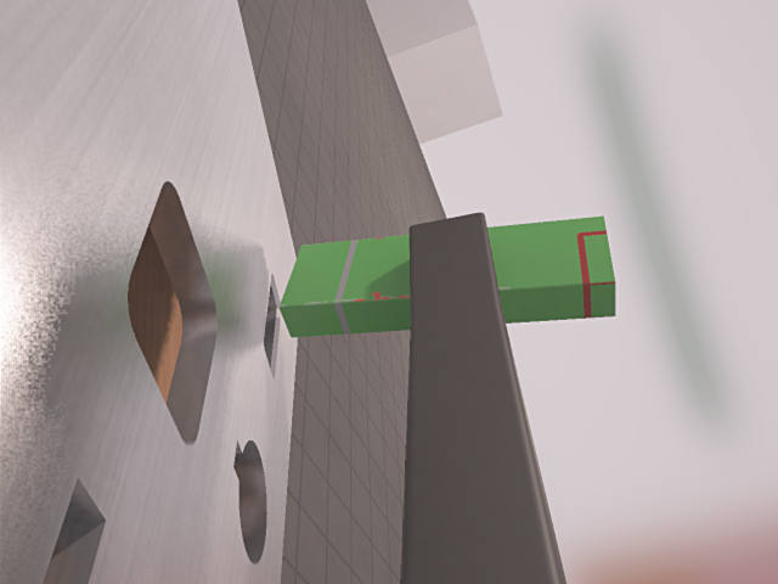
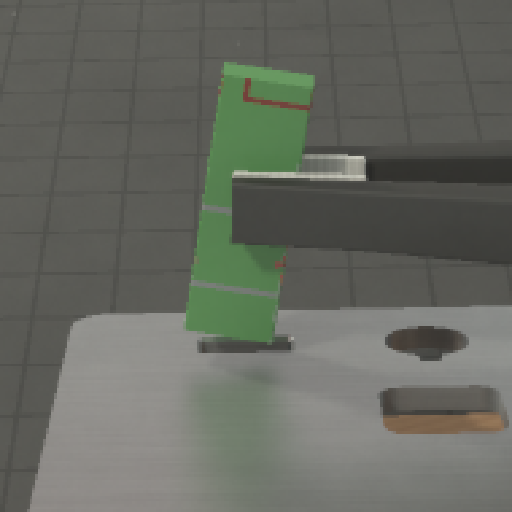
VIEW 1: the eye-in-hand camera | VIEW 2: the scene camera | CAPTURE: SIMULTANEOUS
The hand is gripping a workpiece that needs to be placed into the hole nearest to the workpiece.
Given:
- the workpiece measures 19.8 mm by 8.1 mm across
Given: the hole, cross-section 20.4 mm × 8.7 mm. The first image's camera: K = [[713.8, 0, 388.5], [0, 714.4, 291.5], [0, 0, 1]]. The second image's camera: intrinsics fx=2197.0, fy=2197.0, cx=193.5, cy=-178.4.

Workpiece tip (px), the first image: (296, 289)
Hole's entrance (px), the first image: (273, 324)
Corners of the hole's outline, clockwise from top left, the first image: (272, 275), (280, 306), (273, 376), (264, 344)
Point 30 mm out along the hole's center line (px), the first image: (421, 309)
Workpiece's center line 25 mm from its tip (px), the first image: (419, 279)
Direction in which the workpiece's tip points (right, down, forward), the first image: [-0.97, 0.08, 0.23]
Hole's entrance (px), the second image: (245, 344)
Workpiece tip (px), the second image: (228, 328)
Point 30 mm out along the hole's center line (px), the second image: (242, 214)
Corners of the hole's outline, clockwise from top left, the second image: (200, 338), (290, 336), (291, 350), (199, 352)
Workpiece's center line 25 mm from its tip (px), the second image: (245, 225)
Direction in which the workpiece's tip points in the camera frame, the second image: [-0.14, 0.96, 0.23]
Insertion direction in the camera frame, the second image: [0.03, 0.99, 0.11]
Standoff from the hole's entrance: 6 mm
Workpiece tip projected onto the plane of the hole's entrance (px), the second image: (229, 353)
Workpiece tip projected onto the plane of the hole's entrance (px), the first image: (269, 292)
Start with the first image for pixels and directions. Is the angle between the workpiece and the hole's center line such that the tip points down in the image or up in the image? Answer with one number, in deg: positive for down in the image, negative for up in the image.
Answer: -1
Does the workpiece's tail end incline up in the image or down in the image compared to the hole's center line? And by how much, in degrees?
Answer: 1° down
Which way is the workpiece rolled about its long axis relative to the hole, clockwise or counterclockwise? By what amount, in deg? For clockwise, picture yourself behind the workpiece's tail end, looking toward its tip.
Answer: 1° clockwise
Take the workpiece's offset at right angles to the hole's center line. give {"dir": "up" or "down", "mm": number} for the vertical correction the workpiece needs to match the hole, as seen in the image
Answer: {"dir": "down", "mm": 6}
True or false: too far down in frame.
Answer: False
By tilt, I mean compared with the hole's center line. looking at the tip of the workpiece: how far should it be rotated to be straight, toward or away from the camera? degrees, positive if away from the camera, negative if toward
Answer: -12°
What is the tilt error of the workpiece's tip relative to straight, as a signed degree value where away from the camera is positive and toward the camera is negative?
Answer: +12°
